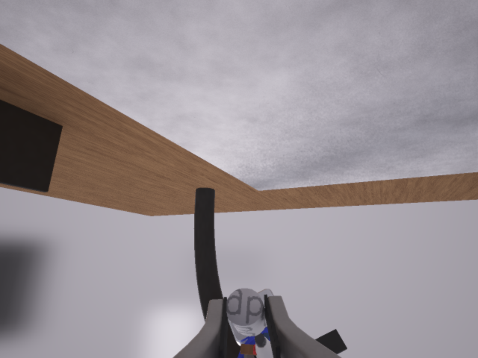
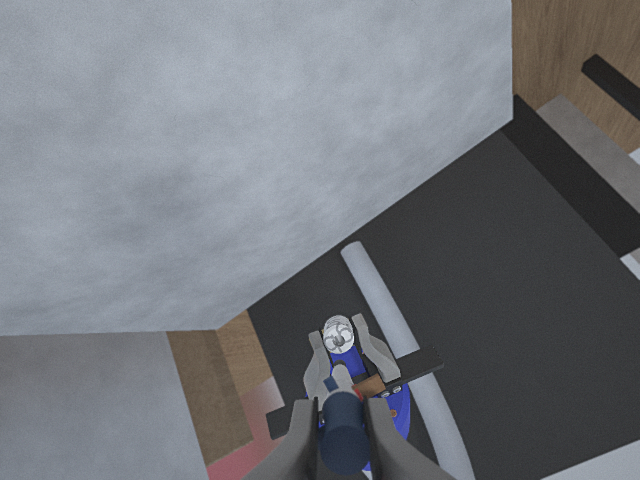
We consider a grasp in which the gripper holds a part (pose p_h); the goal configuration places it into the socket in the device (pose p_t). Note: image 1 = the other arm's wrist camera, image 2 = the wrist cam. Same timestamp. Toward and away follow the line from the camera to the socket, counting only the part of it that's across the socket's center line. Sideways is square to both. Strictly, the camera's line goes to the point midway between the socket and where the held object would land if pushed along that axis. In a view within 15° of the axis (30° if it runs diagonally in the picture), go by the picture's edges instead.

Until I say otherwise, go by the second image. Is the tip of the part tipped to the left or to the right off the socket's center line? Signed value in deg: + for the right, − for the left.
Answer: -1

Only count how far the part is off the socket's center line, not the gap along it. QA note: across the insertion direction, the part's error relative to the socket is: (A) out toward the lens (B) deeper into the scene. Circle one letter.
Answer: B
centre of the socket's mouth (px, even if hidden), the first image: (250, 320)
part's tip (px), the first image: (259, 338)
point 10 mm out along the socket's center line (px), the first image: (254, 326)
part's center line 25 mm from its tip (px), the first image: (264, 348)
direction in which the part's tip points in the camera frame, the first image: [-0.16, -0.66, -0.73]
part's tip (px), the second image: (339, 365)
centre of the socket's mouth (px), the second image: (338, 341)
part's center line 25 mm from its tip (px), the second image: (341, 393)
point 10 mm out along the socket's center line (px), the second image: (339, 348)
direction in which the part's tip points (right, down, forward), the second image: [0.03, -0.04, 1.00]
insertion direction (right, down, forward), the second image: [0.04, -0.05, 1.00]
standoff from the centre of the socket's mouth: 25.3 mm
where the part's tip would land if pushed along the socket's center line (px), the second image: (338, 344)
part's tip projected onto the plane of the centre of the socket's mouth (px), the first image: (252, 324)
